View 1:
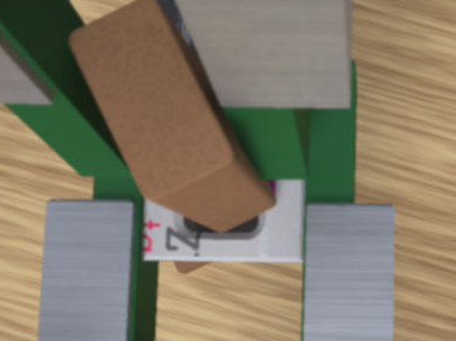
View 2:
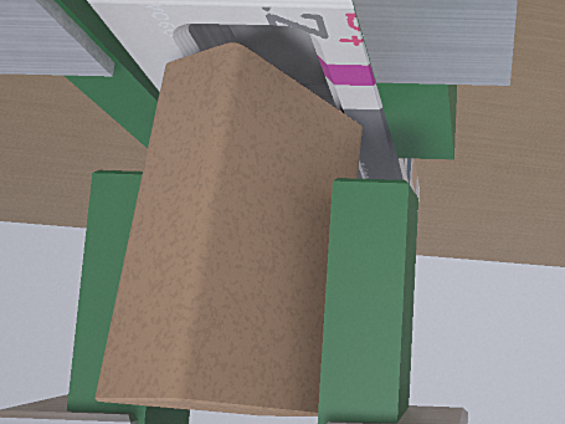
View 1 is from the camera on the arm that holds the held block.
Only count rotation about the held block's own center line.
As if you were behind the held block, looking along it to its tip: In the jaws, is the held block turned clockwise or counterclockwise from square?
Counterclockwise
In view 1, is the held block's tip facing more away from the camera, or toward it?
Away
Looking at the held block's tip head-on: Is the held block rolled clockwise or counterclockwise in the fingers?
Clockwise
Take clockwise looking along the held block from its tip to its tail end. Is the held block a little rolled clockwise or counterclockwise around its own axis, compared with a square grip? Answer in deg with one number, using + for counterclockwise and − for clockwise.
-28
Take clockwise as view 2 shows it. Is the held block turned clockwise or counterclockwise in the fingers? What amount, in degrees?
Counterclockwise, 28 degrees
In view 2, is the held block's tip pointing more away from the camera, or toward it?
Away
